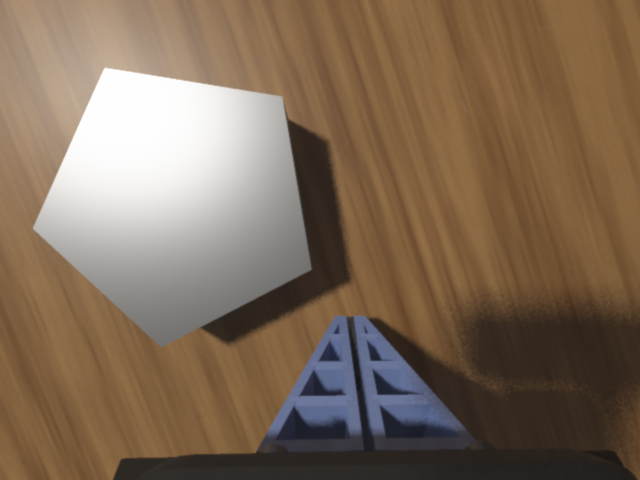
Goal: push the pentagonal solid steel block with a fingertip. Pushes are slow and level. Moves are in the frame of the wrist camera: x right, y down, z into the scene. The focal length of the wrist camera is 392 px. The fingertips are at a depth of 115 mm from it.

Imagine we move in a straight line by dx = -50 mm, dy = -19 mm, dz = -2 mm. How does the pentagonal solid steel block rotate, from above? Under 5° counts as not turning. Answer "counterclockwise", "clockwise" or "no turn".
clockwise

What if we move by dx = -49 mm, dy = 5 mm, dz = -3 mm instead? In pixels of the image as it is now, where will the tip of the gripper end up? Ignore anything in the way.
[178, 342]

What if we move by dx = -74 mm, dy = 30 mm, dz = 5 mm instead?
[106, 417]
